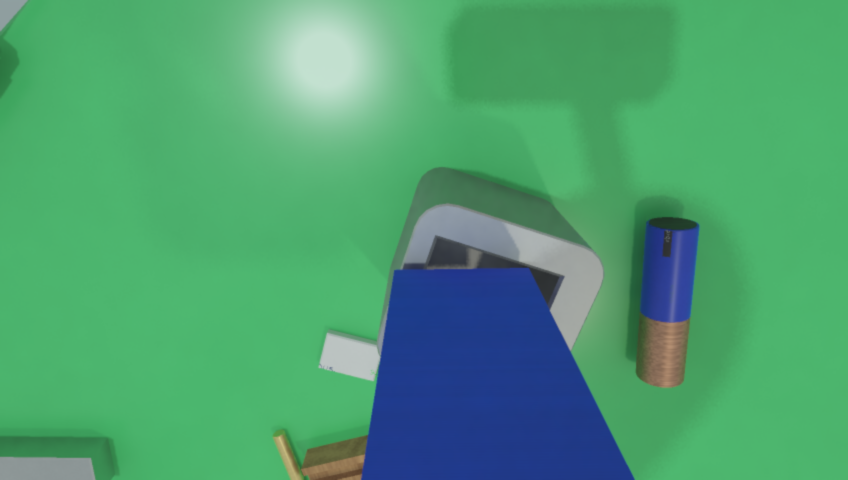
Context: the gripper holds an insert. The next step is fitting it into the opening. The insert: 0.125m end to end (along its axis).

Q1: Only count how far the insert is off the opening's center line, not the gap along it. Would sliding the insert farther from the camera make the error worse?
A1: Yes
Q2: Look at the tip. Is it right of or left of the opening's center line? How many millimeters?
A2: left, 5.3 mm
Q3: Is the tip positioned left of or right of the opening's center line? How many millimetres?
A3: left, 5.3 mm
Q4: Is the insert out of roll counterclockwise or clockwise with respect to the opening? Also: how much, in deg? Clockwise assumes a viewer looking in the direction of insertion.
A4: counterclockwise, 19 degrees
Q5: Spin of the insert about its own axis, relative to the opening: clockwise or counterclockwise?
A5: counterclockwise
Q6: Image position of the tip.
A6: x=461, y=329
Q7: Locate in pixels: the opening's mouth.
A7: x=477, y=315
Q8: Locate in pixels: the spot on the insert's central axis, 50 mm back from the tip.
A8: x=476, y=444
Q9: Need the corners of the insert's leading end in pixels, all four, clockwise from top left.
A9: x=394, y=269, x=528, y=268, x=523, y=385, x=398, y=386
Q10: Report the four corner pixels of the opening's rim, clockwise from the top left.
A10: x=437, y=239, x=560, y=277, x=513, y=385, x=397, y=351
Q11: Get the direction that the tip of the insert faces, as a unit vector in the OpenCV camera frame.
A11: [0.00, -0.30, 0.95]
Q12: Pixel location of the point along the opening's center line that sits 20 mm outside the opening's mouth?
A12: x=484, y=348
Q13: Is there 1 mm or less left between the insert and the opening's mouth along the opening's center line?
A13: no
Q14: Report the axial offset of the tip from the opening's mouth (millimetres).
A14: 5.8 mm
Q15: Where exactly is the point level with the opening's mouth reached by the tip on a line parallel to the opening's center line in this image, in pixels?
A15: x=459, y=320
